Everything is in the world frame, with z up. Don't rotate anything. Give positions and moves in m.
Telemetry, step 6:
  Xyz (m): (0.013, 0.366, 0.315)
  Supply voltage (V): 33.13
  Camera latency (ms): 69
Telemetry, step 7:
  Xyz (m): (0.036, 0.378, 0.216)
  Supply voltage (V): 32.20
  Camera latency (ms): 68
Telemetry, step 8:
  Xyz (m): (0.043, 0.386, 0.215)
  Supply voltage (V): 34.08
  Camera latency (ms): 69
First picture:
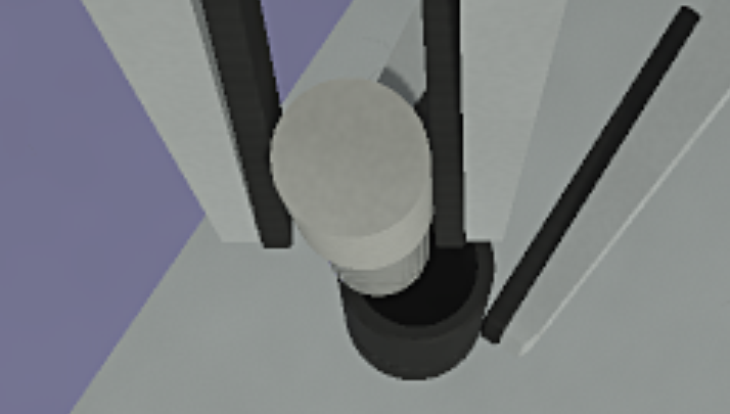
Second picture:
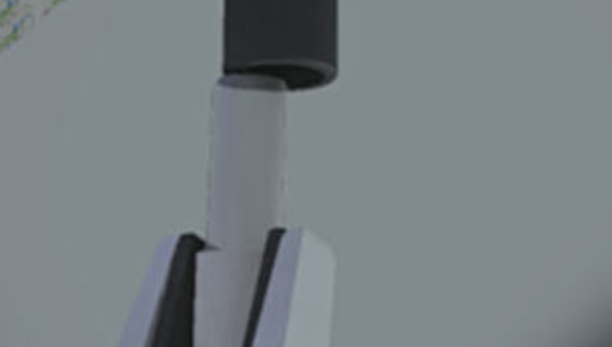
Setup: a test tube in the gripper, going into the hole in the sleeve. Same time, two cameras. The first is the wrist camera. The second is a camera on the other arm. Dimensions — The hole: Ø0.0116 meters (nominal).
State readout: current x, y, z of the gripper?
(0.043, 0.386, 0.215)

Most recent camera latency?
69 ms
